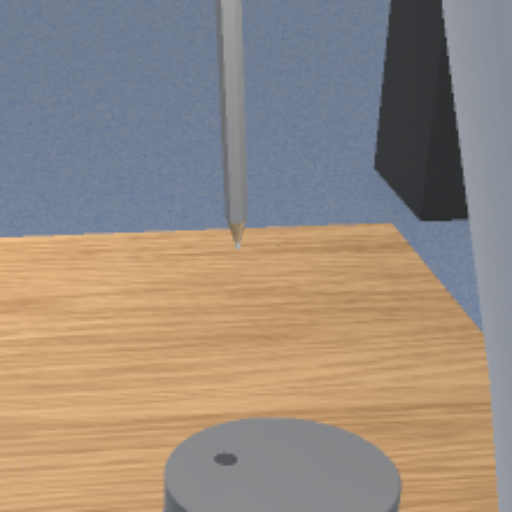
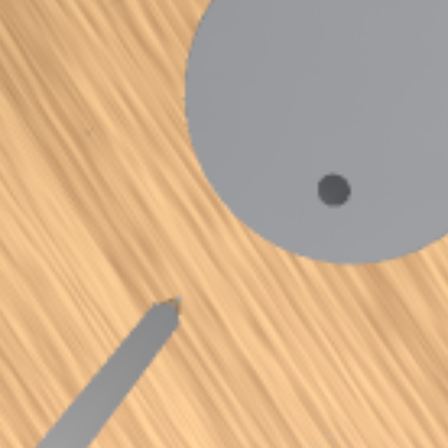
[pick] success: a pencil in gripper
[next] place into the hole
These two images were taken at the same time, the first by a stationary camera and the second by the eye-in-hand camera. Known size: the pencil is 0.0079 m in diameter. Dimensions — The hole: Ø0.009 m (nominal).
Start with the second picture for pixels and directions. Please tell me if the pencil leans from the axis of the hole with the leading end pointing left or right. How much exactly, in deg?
Left, 11.8 degrees
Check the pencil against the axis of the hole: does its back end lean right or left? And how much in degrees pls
Right, 11.8 degrees
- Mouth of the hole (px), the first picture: (225, 459)
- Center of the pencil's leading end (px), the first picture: (237, 248)
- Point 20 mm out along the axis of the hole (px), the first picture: (228, 412)
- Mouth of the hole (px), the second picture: (333, 190)
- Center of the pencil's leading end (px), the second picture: (179, 297)
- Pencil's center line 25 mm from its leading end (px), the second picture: (143, 343)
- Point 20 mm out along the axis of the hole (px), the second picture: (303, 212)
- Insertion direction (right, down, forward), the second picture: [0.61, -0.39, 0.69]
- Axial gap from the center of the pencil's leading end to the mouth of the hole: 8.38 cm
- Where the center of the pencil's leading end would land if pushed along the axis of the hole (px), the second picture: (329, 188)
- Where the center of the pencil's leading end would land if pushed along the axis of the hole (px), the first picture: (228, 458)
